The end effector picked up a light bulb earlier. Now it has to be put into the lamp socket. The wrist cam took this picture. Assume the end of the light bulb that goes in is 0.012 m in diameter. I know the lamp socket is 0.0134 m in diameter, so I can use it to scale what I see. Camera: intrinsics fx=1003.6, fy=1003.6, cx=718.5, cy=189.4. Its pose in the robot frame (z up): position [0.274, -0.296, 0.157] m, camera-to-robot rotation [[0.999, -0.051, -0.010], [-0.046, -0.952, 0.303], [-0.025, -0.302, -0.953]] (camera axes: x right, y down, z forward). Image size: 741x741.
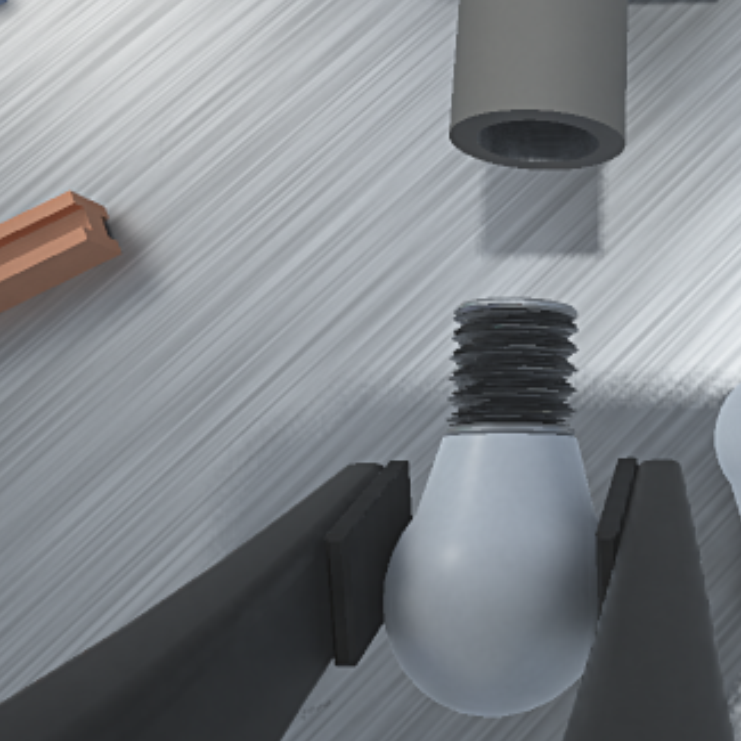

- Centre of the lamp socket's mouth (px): x=538, y=142
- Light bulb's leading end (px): x=517, y=308
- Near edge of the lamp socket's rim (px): x=539, y=120
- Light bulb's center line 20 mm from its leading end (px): x=505, y=530
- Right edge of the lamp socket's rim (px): x=598, y=145
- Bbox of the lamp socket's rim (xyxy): [477, 120, 599, 162]
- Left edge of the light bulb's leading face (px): x=455, y=307
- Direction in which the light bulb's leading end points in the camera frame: [-0.01, -0.95, 0.30]
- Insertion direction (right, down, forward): [-0.01, -0.95, 0.30]
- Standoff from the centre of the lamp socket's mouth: 21 mm
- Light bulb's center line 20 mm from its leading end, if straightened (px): x=505, y=530

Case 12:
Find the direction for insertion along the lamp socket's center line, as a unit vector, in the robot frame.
[0.04, 1.00, 0.00]

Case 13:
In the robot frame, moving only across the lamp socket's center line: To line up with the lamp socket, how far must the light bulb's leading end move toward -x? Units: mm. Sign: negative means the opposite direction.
+1

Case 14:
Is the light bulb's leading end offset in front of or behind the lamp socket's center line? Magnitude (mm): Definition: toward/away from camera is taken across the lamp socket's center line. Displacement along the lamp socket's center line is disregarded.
10 mm in front

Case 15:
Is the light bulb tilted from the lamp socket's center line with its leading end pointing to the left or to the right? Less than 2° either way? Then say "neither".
neither

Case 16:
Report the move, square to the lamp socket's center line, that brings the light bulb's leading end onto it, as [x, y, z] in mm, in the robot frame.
[-0.8, 0.0, -9.8]
